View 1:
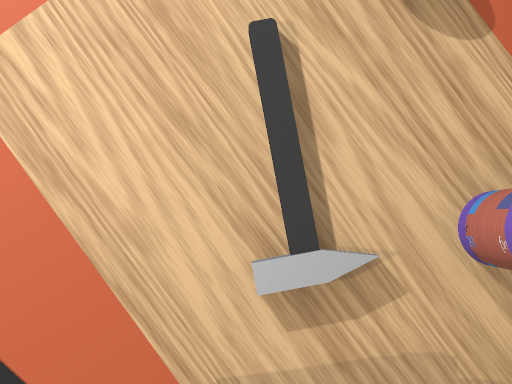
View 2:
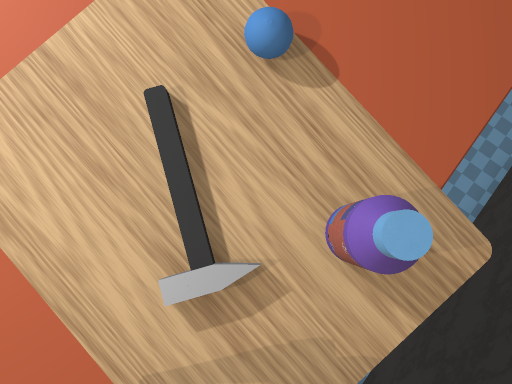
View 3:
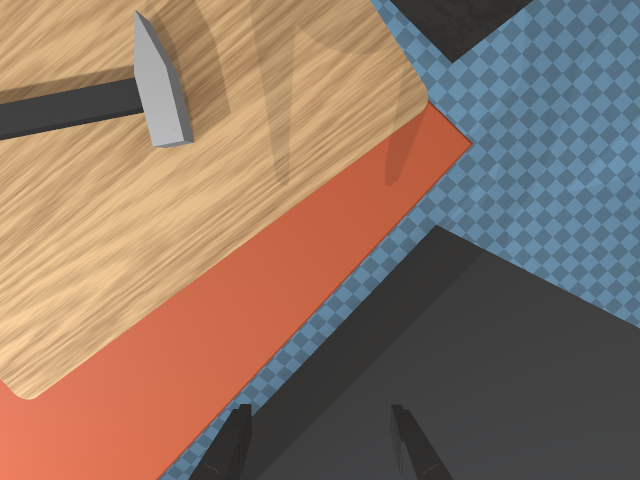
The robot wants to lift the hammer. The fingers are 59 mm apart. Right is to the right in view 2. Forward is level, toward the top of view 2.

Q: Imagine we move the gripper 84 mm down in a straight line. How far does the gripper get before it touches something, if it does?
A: All the way
